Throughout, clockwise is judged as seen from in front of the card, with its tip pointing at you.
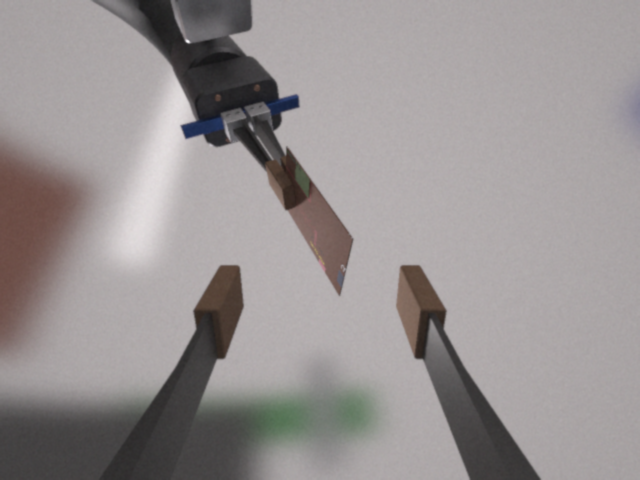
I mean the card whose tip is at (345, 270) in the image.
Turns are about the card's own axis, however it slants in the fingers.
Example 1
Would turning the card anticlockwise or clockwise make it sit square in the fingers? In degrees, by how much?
6 deg anticlockwise
